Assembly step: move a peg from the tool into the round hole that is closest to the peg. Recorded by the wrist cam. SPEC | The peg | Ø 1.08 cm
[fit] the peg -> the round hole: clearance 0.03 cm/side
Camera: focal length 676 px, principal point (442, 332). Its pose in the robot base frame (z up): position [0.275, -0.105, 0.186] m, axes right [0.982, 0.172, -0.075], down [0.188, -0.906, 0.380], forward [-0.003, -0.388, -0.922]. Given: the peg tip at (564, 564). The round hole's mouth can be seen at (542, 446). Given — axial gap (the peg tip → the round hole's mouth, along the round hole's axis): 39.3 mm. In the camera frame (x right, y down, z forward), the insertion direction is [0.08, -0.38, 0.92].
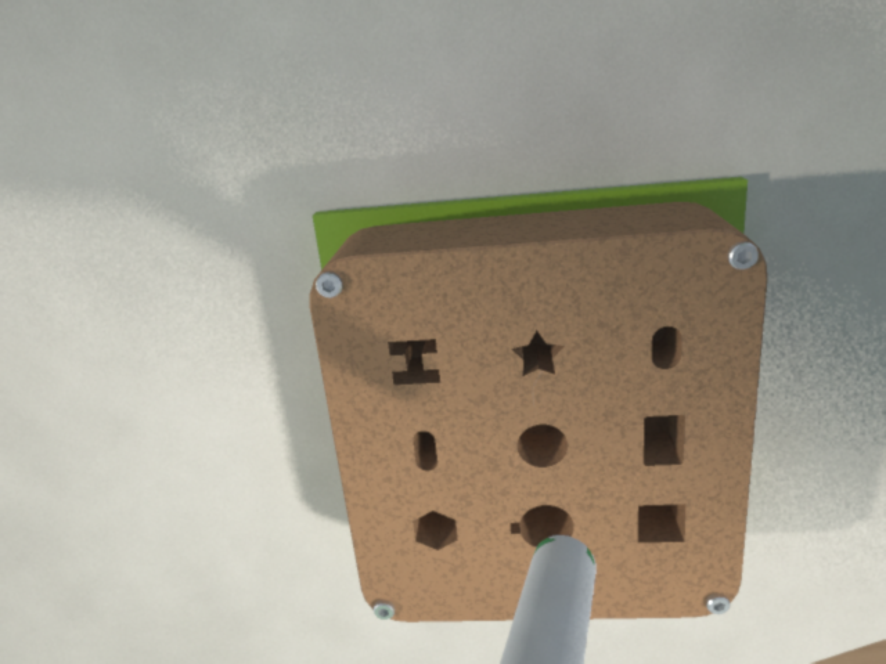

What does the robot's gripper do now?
Swing the peg's tail end 10° to the right and 13° away from the viewer, pivoting on its tip. Move the peg 1.4 mm to the left and 0.7 mm away from the viewer. Then guide it straight in.
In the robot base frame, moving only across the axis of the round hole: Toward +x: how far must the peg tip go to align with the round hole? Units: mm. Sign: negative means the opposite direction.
-1.1
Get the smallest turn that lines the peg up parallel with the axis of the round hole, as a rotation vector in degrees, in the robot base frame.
[9, 14, 0]
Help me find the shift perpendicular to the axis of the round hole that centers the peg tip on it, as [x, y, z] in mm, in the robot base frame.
[-1.1, -1.1, 0.0]
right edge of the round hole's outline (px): (567, 443)
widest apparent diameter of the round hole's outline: 51 px
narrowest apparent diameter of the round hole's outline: 43 px
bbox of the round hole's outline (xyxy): [517, 424, 567, 467]
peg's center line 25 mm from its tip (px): (543, 657)
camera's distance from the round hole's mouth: 15.6 cm
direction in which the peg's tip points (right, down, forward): [0.28, -0.19, 0.94]
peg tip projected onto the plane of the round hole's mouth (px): (548, 443)
